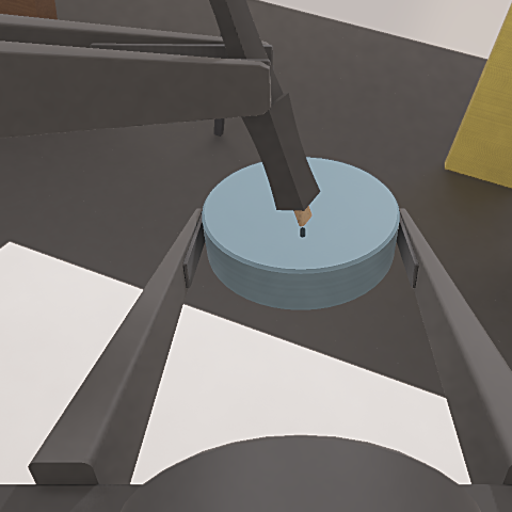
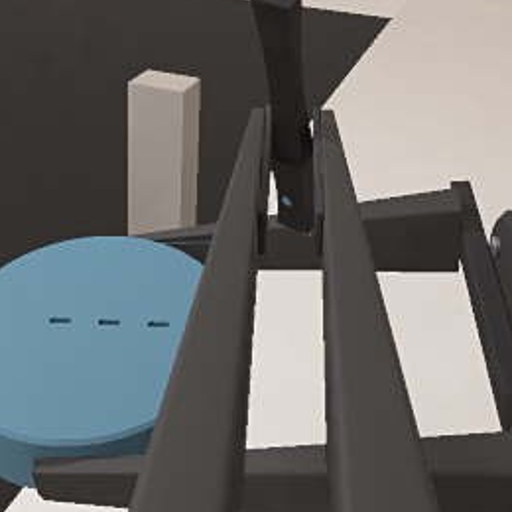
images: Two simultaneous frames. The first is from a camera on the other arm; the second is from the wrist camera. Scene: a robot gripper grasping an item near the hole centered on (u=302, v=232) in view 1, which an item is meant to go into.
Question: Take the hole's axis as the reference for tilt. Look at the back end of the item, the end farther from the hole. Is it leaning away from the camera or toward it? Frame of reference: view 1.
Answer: Away
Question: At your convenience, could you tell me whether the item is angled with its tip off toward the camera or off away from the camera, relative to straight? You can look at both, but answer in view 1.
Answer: Toward
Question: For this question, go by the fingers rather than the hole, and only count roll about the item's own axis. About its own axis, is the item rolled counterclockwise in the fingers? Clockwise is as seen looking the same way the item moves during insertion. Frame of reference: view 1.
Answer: no
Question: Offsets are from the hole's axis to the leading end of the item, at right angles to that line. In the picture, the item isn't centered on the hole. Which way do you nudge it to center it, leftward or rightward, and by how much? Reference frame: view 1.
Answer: Leftward, 0.8 mm
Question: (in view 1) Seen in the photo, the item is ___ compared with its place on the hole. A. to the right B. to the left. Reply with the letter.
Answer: A
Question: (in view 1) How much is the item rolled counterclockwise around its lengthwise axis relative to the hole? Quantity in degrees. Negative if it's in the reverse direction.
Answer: -29
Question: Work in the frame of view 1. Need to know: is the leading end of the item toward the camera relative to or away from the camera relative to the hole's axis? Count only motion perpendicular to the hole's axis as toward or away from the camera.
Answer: toward
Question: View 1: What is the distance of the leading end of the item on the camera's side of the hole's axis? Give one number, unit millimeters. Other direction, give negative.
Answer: 33.2
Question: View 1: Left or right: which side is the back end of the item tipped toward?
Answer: Left
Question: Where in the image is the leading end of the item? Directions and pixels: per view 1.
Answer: (305, 220)
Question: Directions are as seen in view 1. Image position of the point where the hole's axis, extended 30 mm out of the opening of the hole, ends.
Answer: (302, 148)
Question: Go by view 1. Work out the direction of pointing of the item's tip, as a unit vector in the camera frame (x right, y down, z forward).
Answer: [0.30, 0.84, 0.46]
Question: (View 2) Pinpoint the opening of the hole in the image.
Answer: (158, 324)
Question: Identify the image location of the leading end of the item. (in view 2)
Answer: (302, 230)
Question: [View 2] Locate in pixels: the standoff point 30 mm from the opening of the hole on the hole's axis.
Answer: (152, 224)
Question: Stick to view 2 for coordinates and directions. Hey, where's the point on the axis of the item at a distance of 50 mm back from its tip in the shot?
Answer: (284, 72)
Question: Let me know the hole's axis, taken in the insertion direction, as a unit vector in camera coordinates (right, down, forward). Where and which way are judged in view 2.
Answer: [-0.03, 0.87, 0.49]
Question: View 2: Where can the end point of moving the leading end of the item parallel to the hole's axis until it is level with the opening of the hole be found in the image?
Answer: (296, 328)
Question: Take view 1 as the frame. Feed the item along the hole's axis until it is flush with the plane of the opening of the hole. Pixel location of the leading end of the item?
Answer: (305, 312)
